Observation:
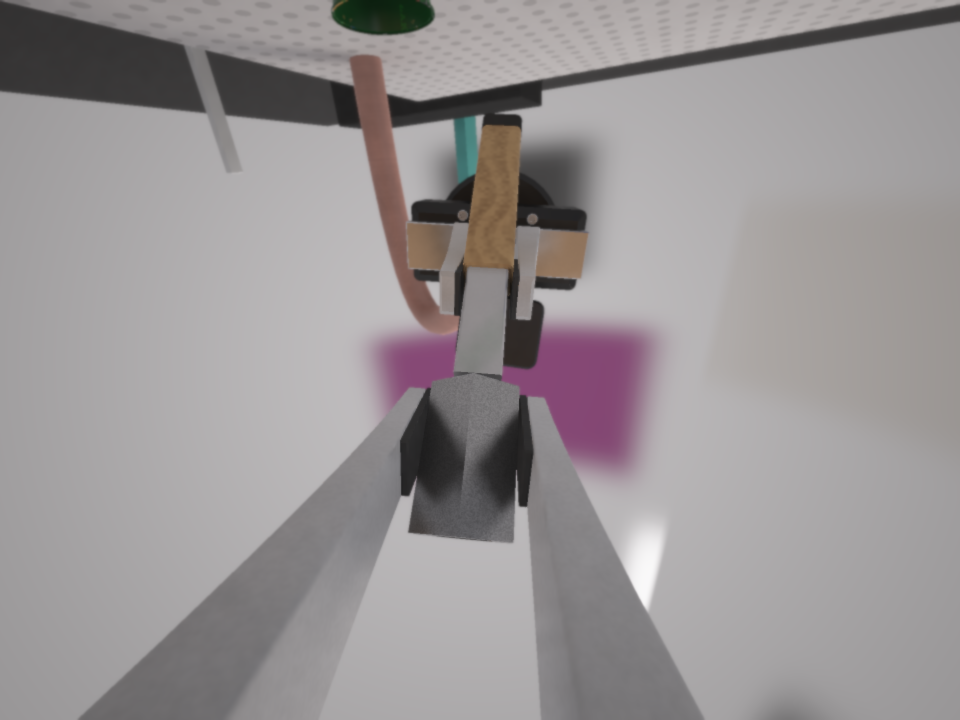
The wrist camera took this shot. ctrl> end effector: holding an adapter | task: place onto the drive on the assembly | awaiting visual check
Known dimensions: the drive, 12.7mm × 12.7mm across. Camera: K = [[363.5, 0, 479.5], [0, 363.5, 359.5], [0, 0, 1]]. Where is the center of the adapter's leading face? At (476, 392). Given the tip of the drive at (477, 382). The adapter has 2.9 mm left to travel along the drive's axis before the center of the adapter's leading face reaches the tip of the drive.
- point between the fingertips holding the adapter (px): (475, 413)
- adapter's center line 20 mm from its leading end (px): (469, 468)
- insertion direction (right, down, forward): [0.09, -0.89, 0.46]
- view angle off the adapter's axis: 68 deg
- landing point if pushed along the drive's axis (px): (477, 382)
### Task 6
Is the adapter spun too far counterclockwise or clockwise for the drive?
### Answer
Counterclockwise
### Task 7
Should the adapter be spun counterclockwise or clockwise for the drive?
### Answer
Clockwise
